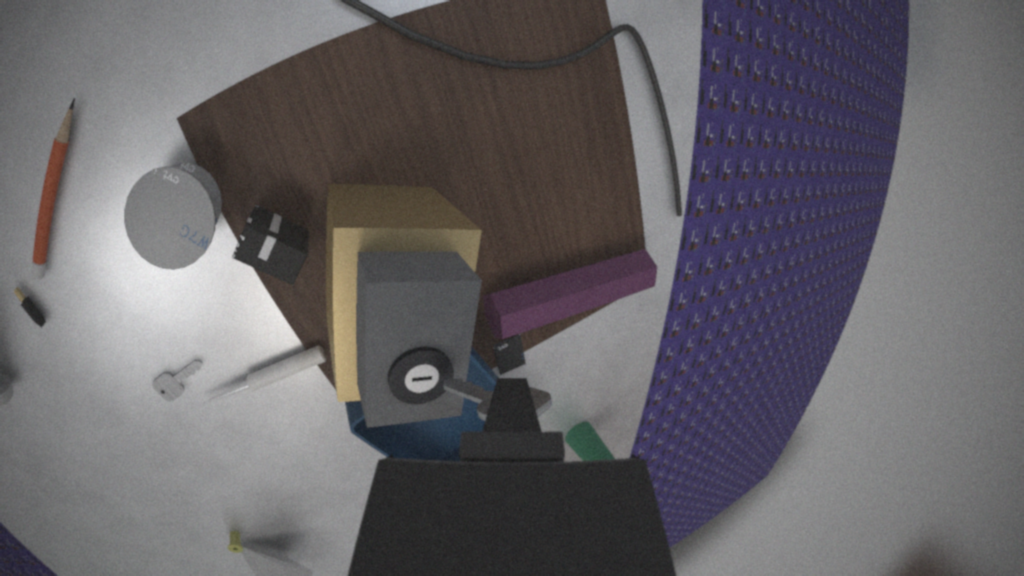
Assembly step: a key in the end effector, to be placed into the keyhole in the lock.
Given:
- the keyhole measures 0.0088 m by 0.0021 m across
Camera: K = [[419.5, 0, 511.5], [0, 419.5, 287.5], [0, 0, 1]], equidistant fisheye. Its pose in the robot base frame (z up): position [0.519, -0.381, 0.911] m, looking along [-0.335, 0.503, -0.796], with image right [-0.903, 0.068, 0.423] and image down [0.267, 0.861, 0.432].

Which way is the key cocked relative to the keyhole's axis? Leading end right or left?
Left

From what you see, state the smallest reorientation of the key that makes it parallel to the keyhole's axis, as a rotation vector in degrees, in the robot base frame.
[-15, 23, 0]

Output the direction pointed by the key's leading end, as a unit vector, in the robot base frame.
[0.39, 0.26, -0.88]

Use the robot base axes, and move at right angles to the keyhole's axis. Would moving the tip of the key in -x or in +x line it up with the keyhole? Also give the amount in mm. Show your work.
Move right ≈ -9.2 mm, along [-0.99, -0.15, 0.00]
Move away from the camera ≈ -4.3 mm, along [-0.15, 0.99, 0.00]
x: -9.2 × -0.99 + -4.3 × -0.15 = 9.8 mm
Answer: +x, 9.8 mm

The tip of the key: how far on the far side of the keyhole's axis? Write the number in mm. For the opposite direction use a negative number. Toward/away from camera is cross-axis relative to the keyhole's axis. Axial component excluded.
4.3

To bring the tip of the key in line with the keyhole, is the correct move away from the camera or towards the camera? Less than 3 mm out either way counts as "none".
Towards

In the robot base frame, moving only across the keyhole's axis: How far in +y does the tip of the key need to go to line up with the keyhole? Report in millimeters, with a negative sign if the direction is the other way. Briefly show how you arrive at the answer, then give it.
Move right ≈ -9.2 mm, along [-0.99, -0.15, 0.00]
Move away from the camera ≈ -4.3 mm, along [-0.15, 0.99, 0.00]
y: -9.2 × -0.15 + -4.3 × 0.99 = -2.9 mm
Answer: -2.9

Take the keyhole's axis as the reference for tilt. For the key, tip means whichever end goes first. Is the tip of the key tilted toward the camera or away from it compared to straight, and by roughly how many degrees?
Away from the camera, 12°

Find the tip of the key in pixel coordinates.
(447, 381)

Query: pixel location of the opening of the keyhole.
(422, 378)

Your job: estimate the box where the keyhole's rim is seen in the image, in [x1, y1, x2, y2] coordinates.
[411, 375, 432, 381]

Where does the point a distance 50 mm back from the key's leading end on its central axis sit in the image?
(537, 413)

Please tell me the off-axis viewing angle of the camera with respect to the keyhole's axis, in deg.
41°

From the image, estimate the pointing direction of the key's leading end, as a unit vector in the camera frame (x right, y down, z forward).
[-0.71, -0.06, 0.70]

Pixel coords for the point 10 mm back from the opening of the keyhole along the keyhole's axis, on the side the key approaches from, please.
(428, 393)

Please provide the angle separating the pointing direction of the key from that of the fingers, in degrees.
50°

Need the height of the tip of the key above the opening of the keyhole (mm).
3.3 mm

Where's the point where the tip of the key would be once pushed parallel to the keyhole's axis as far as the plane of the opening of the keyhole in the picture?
(444, 376)
